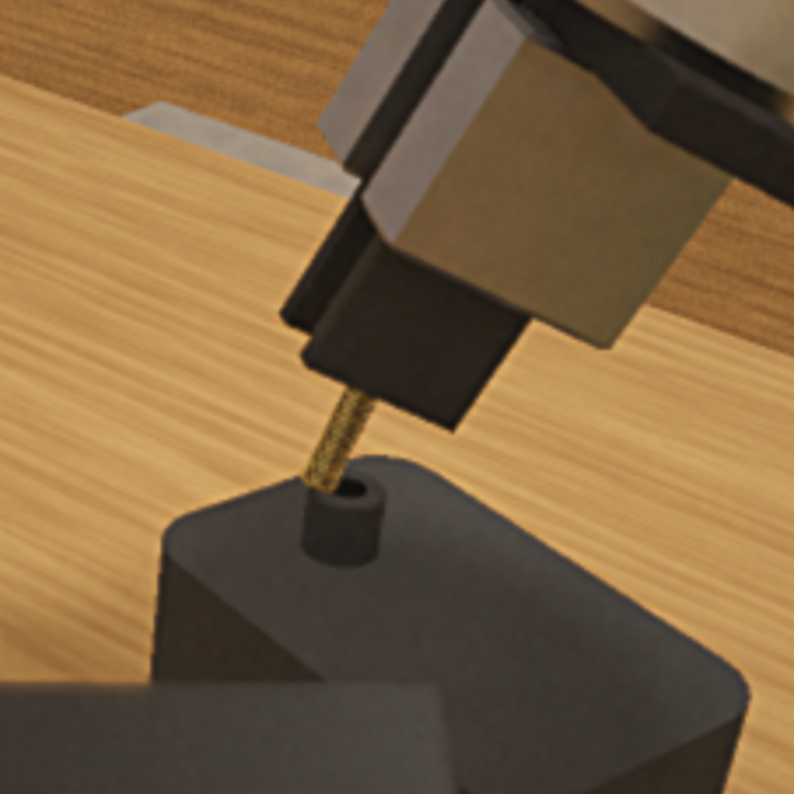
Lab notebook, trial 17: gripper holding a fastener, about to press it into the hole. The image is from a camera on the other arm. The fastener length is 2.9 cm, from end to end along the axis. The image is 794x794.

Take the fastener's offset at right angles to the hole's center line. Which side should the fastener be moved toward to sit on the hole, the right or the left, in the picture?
right

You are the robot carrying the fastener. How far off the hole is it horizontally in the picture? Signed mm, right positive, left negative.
-4 mm

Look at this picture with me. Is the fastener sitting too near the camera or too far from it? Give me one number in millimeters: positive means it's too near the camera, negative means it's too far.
+2 mm

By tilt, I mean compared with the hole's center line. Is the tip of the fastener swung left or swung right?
It's swung left.

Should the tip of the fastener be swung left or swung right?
It should be swung right.

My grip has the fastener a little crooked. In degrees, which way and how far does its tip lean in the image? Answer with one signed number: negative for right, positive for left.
17.8°

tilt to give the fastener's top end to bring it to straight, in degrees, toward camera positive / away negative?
+9.5°

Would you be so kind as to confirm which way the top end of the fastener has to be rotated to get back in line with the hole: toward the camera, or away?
Toward

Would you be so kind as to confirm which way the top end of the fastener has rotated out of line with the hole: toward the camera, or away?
Away
